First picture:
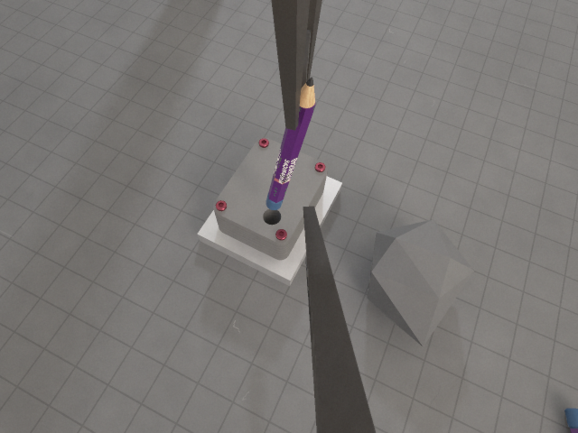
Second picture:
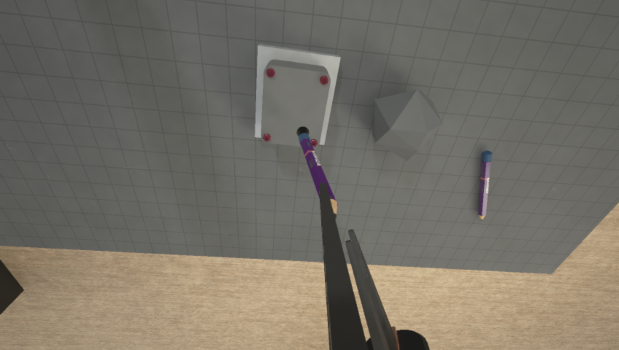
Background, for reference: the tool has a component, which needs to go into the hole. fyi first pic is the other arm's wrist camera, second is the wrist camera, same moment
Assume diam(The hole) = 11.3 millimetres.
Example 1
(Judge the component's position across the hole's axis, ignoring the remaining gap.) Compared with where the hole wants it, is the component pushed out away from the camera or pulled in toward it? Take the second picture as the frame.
Pulled in
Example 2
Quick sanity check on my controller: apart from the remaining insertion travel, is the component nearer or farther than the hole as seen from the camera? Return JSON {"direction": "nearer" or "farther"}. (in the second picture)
{"direction": "nearer"}
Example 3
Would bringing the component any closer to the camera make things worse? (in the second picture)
Yes
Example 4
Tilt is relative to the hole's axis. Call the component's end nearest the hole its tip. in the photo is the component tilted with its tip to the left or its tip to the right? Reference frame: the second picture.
left
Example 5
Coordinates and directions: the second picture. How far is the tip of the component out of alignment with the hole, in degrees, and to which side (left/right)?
8 degrees, left
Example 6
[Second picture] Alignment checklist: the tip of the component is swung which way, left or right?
left
